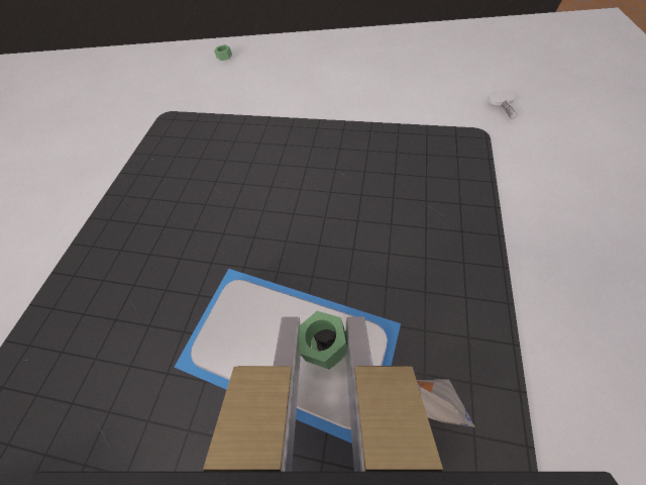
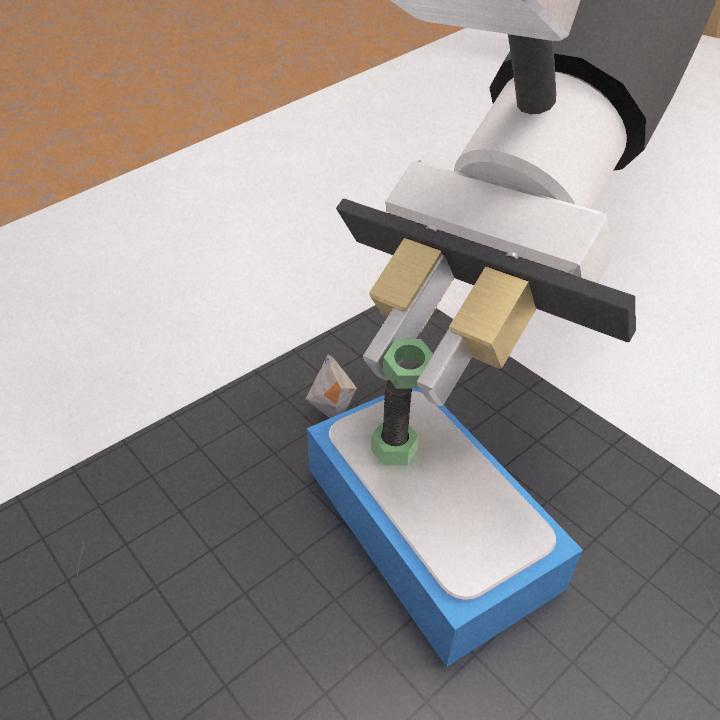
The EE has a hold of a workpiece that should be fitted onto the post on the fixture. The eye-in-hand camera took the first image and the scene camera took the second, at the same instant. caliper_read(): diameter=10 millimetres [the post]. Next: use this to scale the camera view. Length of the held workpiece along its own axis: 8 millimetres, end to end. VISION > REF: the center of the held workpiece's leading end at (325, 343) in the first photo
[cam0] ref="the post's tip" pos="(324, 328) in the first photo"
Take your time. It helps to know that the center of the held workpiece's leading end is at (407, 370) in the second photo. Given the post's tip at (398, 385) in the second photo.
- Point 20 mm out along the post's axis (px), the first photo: (320, 313)
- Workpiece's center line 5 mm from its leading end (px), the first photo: (322, 338)
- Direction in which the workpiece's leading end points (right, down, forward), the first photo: [0.20, 0.62, 0.76]
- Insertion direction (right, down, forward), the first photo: [0.07, 0.50, 0.86]
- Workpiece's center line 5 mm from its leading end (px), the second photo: (408, 362)
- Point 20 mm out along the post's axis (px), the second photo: (401, 343)
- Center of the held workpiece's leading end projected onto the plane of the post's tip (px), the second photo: (407, 375)
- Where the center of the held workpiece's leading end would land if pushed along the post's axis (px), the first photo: (325, 345)
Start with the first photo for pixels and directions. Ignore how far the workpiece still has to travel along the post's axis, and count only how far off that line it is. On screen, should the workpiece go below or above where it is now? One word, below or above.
above
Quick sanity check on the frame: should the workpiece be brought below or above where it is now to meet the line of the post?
Above
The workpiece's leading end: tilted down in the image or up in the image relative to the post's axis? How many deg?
Down, 9°
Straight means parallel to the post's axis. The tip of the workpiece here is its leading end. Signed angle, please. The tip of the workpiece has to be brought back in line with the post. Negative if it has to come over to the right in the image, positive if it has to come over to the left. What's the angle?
7°
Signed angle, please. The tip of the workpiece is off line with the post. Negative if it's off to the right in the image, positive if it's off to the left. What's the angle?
-7°
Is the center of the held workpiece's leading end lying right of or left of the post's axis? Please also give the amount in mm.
Right, 0.5 mm
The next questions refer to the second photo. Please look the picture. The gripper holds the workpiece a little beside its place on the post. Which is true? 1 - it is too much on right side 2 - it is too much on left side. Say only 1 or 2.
1
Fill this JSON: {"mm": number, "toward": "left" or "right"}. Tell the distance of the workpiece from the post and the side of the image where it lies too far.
{"mm": 2.9, "toward": "right"}
